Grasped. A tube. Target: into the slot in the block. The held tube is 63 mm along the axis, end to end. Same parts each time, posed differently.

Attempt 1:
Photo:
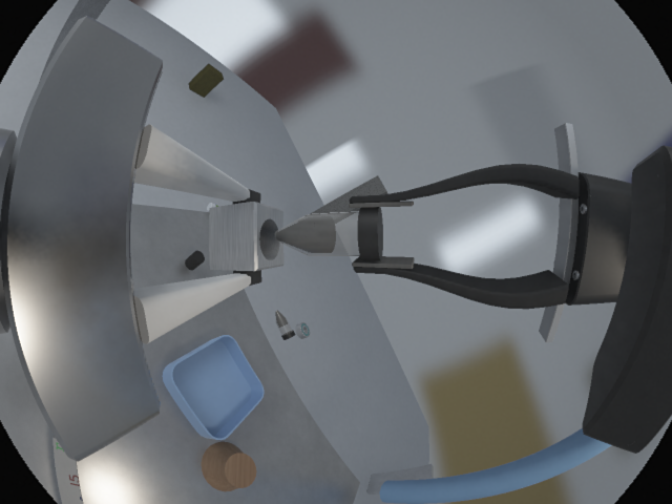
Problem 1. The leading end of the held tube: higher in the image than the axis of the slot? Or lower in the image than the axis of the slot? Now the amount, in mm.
Higher, 2.1 mm
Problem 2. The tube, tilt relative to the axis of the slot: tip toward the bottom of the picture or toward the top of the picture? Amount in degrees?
0°
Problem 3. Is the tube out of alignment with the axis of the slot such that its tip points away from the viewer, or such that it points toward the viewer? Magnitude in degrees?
Away, 4°

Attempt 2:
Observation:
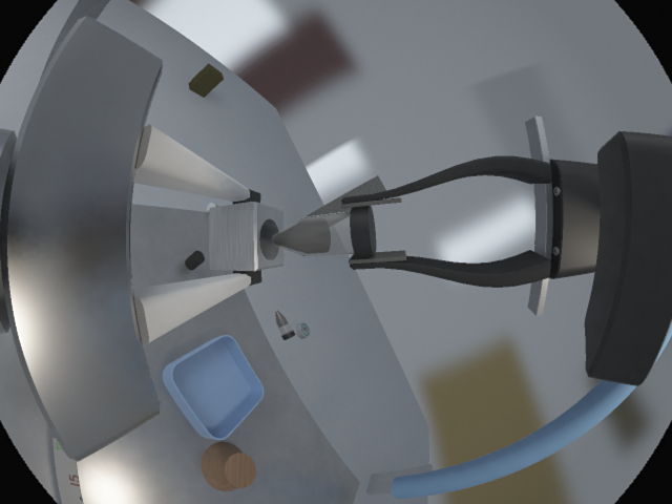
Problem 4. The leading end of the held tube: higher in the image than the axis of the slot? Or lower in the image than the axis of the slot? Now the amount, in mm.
Lower, 0.4 mm
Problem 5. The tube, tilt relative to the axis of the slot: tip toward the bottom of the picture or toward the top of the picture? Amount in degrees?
Down, 3°
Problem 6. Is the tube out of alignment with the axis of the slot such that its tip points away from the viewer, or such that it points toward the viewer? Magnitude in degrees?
Away, 3°

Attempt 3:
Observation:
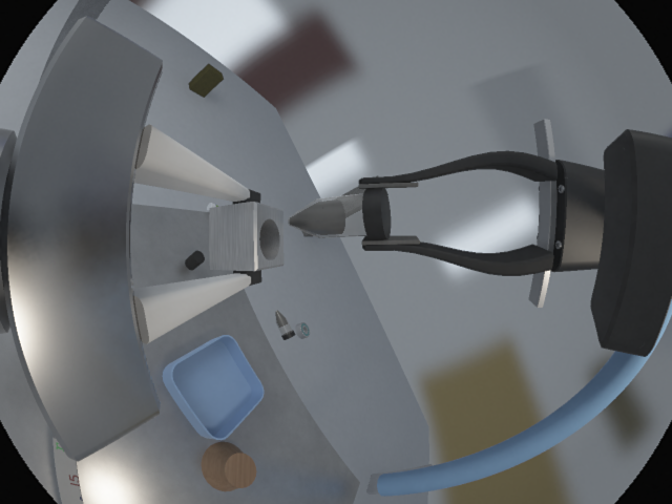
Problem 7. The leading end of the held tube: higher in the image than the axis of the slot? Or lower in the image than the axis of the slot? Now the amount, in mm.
Higher, 11.1 mm
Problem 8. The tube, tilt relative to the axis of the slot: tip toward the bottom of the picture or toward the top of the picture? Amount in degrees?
Down, 2°
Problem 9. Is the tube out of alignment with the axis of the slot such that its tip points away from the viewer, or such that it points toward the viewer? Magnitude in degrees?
Away, 9°

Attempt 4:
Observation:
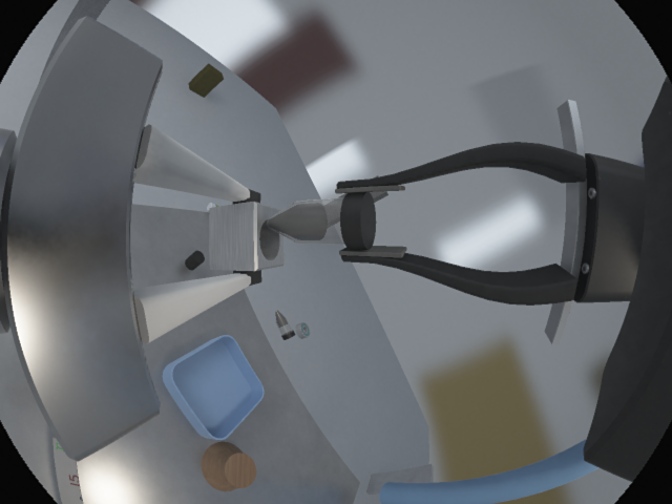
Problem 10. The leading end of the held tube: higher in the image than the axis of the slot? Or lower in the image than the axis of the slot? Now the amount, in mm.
Higher, 10.4 mm
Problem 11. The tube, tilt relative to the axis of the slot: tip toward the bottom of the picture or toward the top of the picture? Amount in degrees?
Up, 2°
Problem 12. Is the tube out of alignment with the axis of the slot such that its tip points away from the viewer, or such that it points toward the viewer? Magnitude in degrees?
Away, 10°

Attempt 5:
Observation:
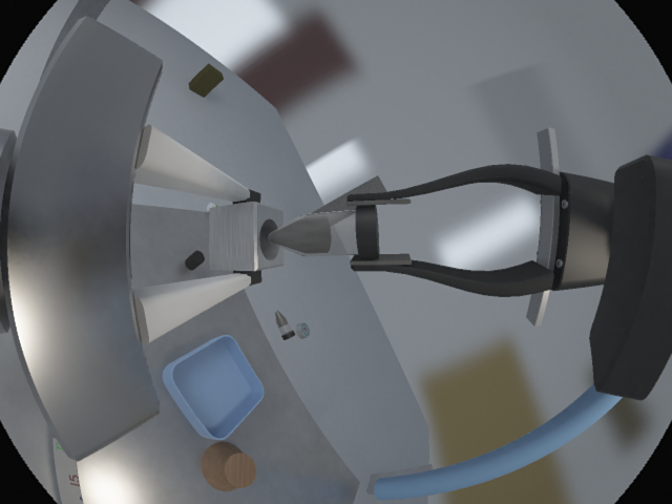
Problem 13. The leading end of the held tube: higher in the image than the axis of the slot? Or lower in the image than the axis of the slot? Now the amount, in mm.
Higher, 1.0 mm
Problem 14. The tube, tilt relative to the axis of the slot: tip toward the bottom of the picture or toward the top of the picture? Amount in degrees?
Down, 2°
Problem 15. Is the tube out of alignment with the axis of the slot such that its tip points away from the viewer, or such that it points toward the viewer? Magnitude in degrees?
0°

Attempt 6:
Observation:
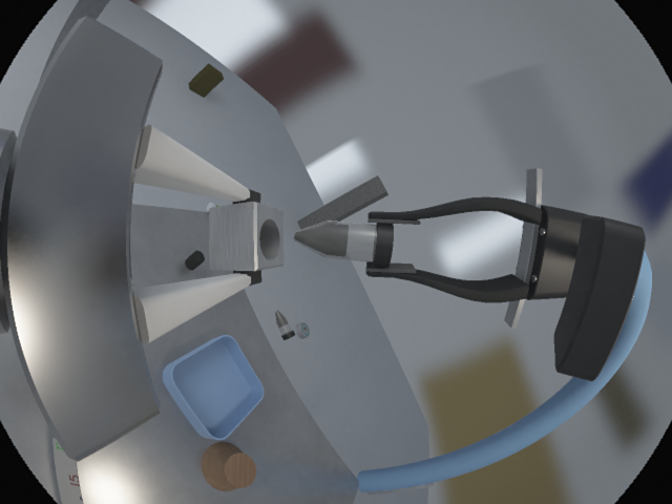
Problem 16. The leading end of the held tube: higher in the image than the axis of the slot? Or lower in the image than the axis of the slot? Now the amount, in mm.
Higher, 1.7 mm
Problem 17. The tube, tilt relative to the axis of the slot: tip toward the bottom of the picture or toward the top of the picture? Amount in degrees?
Up, 7°
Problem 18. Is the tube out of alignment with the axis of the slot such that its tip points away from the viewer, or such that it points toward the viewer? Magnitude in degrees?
Toward, 7°

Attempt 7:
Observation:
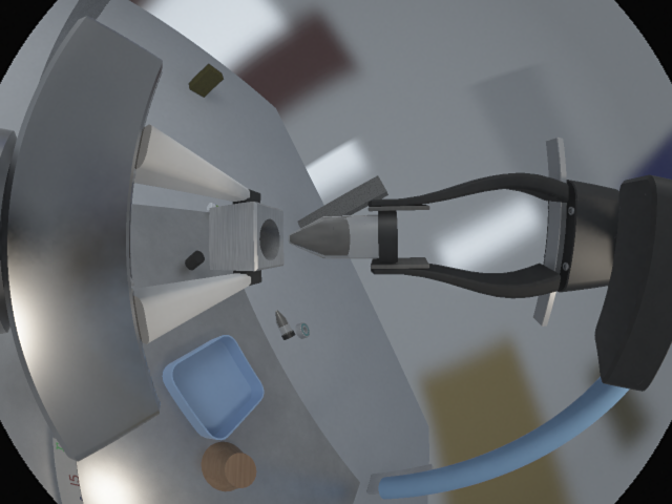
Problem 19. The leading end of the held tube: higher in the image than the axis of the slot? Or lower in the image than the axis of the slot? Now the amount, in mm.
0.0 mm
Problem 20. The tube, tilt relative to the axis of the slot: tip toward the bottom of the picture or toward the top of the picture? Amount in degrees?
0°
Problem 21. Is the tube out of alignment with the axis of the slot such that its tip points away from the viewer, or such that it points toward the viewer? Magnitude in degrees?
0°

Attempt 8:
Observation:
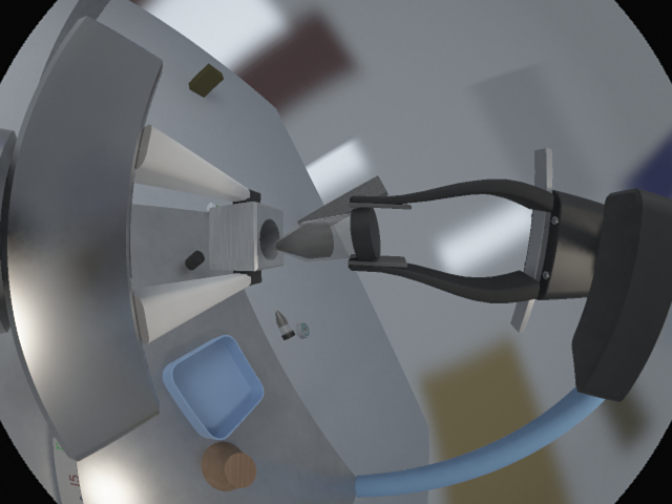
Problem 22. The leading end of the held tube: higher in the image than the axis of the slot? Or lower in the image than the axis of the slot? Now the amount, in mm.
Lower, 4.2 mm
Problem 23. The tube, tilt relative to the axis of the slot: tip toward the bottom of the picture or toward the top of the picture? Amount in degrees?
Down, 6°
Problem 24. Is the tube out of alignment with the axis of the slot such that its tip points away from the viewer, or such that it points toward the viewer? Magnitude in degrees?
Away, 6°
